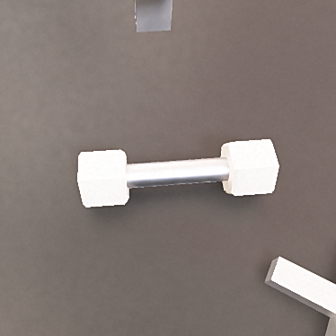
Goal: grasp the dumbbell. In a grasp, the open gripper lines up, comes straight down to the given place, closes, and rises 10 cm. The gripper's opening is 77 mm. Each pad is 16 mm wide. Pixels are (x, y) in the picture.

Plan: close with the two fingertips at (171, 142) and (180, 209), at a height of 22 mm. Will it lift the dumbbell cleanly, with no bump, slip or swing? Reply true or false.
true
